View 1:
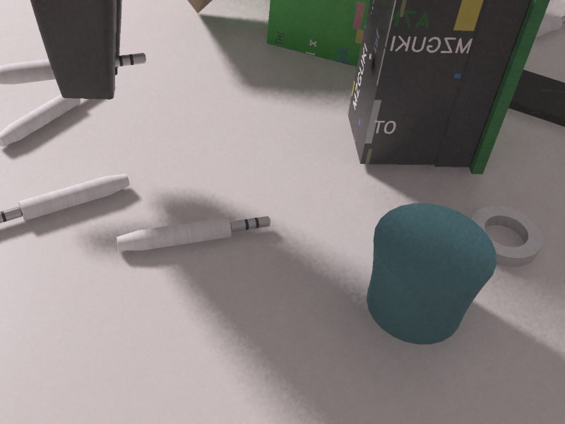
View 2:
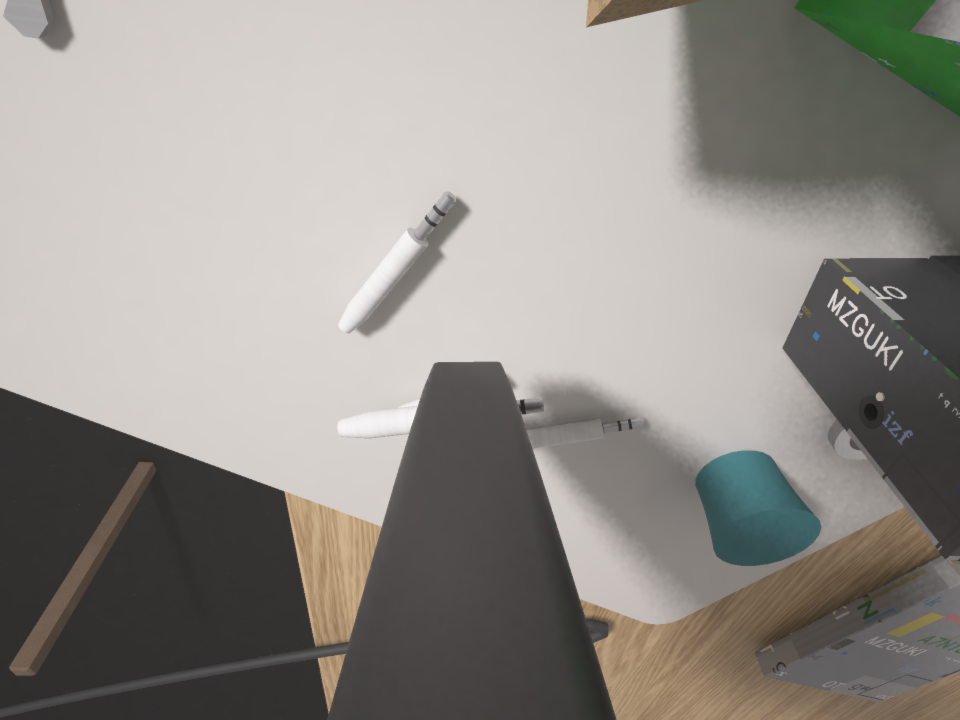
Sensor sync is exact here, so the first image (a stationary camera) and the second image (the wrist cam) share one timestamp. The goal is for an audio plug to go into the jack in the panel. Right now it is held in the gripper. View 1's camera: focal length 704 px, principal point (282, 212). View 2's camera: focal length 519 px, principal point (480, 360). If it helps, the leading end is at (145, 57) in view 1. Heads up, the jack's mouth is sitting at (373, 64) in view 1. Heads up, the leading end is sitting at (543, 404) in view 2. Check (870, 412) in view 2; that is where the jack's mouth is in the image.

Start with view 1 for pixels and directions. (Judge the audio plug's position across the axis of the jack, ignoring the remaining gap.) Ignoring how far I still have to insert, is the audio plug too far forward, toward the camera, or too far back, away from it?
It's too far back.
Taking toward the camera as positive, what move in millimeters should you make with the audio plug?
2 mm
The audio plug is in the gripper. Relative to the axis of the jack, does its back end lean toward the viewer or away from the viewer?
toward
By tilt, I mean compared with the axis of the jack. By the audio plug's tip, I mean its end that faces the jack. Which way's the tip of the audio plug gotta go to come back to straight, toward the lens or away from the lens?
Toward
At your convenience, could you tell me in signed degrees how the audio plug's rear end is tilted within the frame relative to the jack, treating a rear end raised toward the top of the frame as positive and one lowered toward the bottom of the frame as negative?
-9°
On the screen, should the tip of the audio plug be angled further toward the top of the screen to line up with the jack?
No
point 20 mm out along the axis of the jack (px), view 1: (316, 62)
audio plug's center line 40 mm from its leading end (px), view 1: (20, 73)
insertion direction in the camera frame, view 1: [0.99, 0.00, 0.13]
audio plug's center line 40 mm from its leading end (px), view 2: (379, 423)
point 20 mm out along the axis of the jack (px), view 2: (786, 412)
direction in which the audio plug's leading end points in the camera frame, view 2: [0.98, -0.13, -0.15]
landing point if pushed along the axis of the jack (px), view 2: (871, 402)
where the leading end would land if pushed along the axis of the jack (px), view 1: (371, 64)
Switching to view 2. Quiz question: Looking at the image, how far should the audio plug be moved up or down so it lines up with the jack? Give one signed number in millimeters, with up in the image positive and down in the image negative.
-2 mm
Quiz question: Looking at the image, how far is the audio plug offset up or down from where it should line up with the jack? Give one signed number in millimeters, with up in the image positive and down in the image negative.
+2 mm
